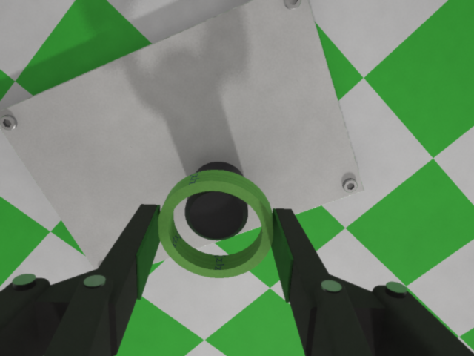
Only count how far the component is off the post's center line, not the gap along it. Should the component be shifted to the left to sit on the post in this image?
Yes
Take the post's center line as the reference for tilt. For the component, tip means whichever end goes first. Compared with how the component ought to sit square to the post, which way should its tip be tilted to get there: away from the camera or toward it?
Away from the camera
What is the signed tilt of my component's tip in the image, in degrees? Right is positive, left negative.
4°
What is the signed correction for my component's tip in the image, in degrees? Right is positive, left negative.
-4°
